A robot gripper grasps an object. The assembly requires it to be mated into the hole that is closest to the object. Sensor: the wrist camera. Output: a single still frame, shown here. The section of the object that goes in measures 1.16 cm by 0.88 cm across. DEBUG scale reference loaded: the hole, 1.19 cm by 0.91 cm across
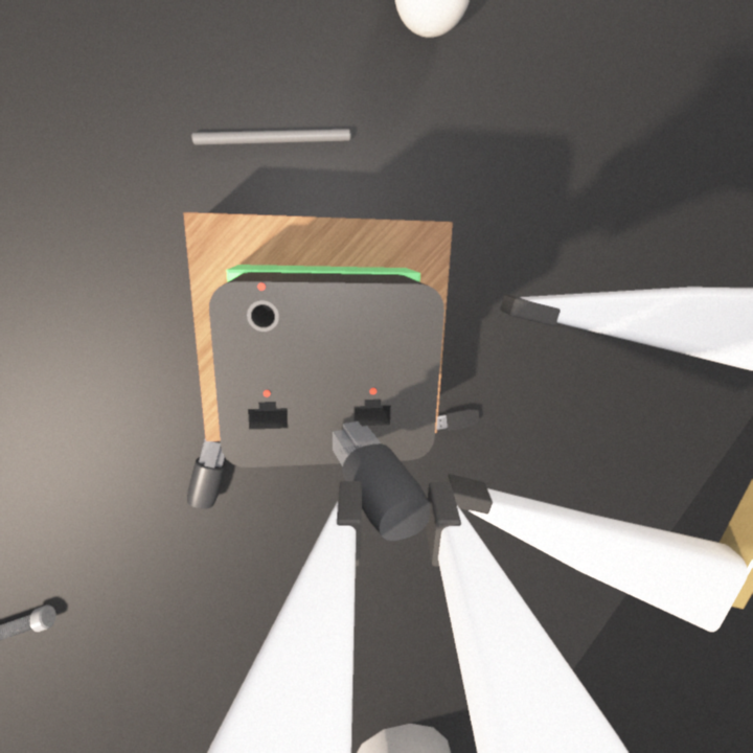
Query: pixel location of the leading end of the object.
[349, 437]

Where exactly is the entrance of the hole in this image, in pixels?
[372, 415]

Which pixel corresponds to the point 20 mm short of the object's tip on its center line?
[374, 473]

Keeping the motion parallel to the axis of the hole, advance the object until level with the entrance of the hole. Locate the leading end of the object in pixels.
[349, 434]

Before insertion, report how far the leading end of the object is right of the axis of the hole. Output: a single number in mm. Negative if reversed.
-9

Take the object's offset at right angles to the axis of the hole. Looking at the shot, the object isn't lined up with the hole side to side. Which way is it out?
Left

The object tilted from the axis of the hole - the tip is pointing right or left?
Left

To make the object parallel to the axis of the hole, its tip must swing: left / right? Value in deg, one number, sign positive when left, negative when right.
-13

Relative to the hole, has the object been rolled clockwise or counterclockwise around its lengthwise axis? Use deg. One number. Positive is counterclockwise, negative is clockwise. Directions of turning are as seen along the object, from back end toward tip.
0

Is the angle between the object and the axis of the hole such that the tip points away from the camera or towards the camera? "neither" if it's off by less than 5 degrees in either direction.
Towards

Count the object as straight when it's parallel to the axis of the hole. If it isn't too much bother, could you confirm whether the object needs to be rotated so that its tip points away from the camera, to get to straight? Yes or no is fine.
Yes

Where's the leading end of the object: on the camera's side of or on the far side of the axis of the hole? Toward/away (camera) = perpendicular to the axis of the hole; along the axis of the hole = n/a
Far side

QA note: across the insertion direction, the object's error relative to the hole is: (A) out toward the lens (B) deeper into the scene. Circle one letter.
B

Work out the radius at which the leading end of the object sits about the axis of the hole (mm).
10
